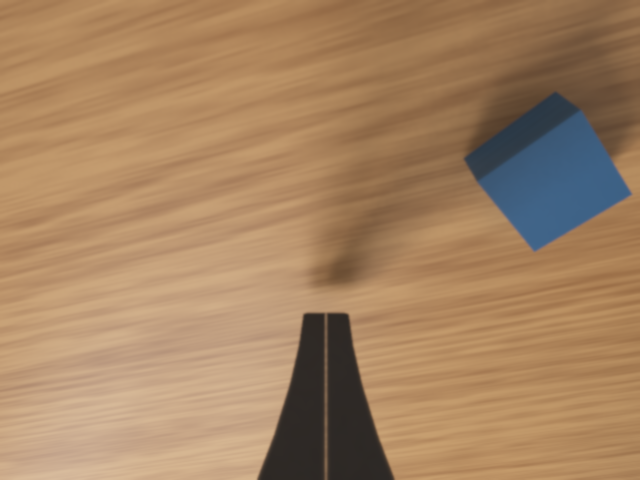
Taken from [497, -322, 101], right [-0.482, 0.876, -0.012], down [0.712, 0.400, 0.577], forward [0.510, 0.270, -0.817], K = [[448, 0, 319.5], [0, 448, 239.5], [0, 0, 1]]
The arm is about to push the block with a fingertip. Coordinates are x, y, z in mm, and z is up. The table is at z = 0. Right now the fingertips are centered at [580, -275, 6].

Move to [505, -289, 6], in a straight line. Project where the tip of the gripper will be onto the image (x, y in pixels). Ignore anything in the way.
[448, 61]

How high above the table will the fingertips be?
6 mm

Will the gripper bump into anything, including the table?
No.
